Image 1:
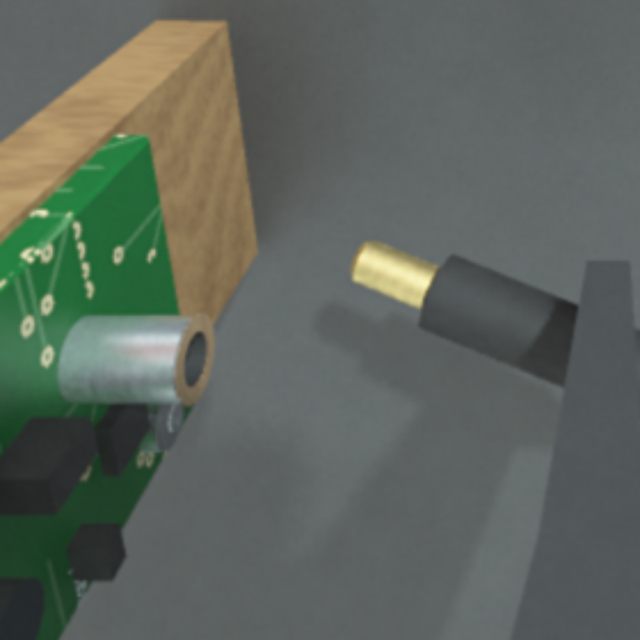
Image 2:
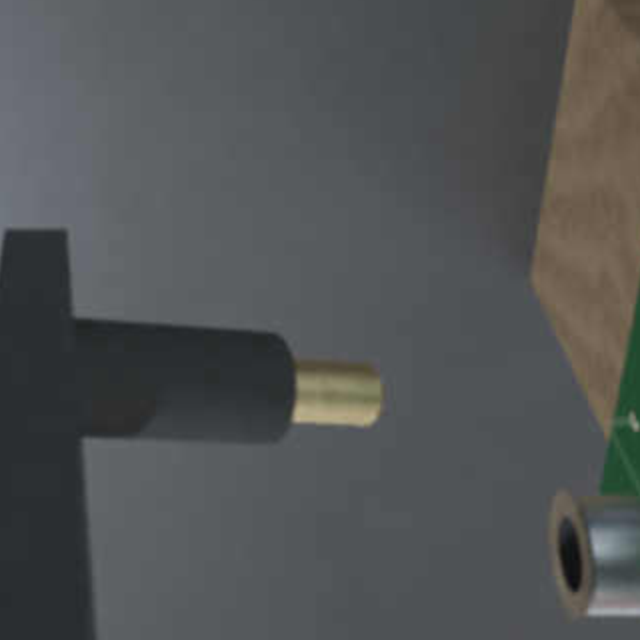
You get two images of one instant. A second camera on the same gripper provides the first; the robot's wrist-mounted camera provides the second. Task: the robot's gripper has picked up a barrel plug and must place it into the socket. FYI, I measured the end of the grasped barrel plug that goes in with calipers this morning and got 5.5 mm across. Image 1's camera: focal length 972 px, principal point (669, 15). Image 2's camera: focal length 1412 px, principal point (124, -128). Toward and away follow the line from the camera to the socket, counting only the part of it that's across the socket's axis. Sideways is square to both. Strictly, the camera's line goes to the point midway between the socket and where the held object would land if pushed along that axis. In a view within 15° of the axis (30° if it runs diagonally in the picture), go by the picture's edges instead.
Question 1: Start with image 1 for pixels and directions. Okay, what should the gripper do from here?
Tilt the barrel plug's tail end 20.9° up in the image, pivoting on its tip. Shift the barrel plug 11 mm down in the image and 15 mm closer to the camera. Then guide it straight in.
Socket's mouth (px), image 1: (195, 358)
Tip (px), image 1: (358, 258)
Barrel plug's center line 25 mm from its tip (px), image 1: (539, 333)
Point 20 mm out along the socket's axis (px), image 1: (381, 359)
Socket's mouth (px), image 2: (570, 554)
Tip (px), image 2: (372, 393)
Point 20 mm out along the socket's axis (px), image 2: (328, 555)
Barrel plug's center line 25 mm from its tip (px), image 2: (130, 379)
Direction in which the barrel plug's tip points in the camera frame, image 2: [0.92, 0.18, 0.36]
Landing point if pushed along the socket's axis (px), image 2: (504, 394)
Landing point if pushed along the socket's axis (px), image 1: (257, 257)

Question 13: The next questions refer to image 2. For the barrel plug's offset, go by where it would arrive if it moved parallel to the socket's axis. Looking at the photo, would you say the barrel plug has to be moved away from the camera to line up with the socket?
No

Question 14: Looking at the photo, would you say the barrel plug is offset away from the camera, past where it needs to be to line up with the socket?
Yes
